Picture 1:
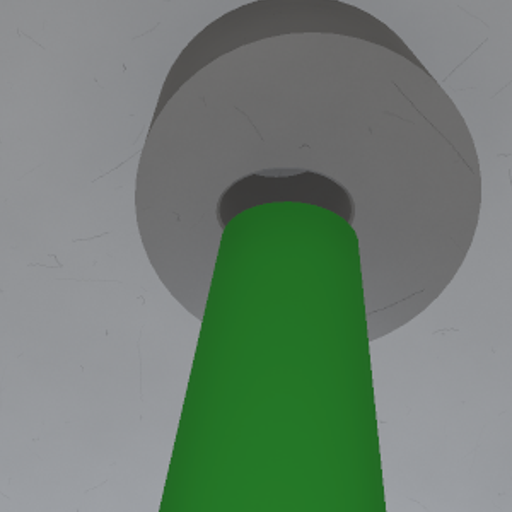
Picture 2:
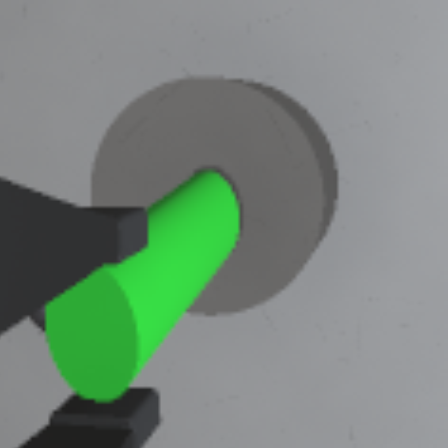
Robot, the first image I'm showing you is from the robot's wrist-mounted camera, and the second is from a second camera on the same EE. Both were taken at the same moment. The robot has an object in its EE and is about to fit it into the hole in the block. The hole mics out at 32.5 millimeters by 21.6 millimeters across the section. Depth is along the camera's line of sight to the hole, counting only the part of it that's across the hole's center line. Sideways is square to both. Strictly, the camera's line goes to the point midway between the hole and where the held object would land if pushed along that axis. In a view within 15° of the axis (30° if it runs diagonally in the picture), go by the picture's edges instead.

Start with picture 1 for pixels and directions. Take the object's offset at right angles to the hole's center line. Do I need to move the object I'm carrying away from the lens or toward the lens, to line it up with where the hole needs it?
I need to move it toward the lens.

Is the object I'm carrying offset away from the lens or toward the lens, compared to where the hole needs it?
It's offset away from the lens.

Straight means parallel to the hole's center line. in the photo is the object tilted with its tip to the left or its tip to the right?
right

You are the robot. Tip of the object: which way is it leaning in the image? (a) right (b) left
a

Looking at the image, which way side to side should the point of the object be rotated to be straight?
Left
